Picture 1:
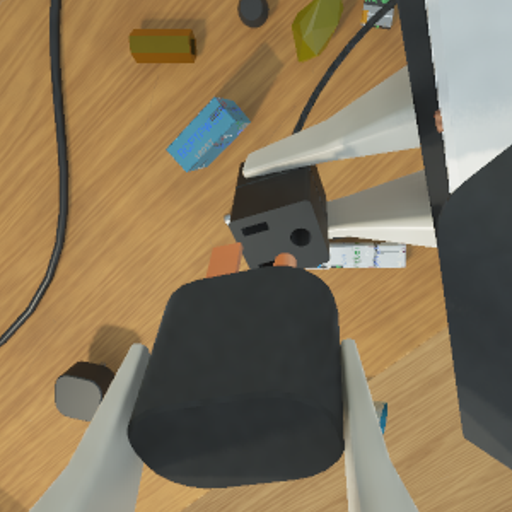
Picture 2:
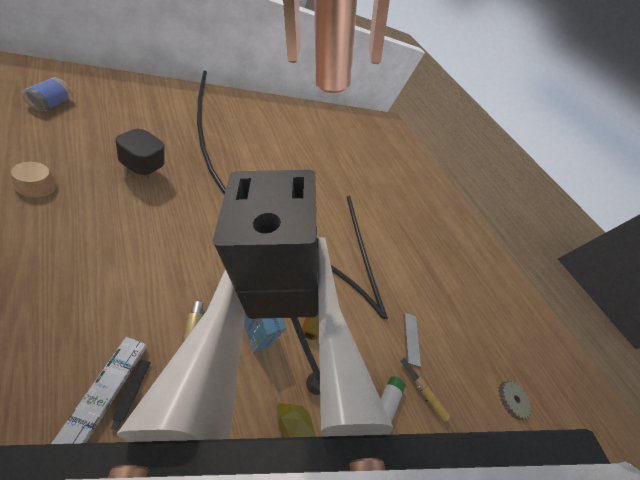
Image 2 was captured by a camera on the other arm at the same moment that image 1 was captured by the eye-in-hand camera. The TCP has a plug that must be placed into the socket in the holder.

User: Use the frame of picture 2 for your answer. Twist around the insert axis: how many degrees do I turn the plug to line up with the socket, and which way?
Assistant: 4°, counterclockwise
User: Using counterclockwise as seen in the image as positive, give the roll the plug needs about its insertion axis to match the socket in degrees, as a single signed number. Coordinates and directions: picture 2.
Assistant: 4
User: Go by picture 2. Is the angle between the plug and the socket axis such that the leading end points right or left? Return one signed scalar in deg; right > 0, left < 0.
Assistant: -1
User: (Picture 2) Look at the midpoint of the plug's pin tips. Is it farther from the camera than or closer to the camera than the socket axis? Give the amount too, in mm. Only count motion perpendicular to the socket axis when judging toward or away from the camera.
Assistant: closer, 2.0 mm
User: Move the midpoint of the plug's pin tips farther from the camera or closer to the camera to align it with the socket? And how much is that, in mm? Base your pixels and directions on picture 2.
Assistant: farther, 2.0 mm
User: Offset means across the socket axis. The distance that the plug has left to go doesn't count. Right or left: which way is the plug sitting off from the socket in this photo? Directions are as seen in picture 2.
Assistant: right
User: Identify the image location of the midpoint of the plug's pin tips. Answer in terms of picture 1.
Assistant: (259, 265)
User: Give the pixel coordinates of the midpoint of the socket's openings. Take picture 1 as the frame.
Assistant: (280, 242)
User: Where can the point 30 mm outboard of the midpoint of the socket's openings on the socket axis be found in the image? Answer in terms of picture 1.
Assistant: (276, 316)
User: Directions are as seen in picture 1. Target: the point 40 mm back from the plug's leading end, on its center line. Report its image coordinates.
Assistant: (241, 411)
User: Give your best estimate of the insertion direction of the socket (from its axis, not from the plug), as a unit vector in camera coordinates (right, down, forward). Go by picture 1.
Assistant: [-0.01, -0.71, 0.70]
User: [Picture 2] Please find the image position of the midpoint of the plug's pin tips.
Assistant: (333, 69)
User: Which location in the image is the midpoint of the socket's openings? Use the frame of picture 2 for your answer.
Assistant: (269, 203)
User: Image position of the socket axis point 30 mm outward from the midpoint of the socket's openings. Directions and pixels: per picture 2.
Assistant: (240, 53)
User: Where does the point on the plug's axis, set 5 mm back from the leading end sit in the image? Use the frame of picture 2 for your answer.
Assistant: (335, 30)
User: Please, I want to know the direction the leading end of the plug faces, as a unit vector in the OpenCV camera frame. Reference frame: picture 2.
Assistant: [0.00, 0.64, 0.77]
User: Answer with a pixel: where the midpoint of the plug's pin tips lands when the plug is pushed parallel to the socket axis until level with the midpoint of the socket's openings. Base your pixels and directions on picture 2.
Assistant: (330, 204)
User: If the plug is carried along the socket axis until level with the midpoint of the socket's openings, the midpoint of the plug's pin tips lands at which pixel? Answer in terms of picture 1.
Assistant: (266, 200)
